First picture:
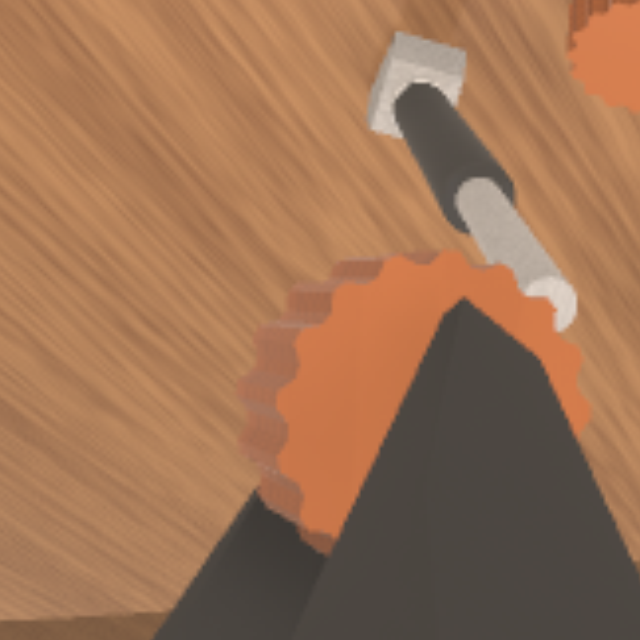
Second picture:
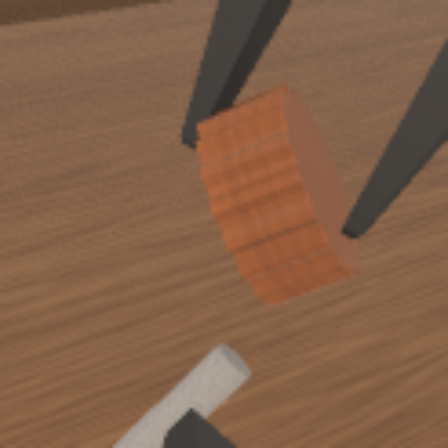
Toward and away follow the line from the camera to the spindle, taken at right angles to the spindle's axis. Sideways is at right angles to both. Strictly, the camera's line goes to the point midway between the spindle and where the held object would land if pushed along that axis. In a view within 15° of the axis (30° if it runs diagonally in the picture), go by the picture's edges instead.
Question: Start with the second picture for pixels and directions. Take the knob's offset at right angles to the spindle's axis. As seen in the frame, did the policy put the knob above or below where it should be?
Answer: Above
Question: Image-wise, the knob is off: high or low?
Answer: High
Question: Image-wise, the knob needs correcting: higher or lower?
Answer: Lower
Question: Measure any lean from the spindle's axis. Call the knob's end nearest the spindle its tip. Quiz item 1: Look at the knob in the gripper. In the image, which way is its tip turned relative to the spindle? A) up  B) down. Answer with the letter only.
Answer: A
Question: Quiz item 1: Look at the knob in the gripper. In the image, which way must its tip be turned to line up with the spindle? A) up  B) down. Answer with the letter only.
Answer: B
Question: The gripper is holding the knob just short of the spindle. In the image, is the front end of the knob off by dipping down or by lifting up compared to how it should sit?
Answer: up
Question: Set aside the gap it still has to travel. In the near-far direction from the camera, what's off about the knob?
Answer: It's too far from the camera.
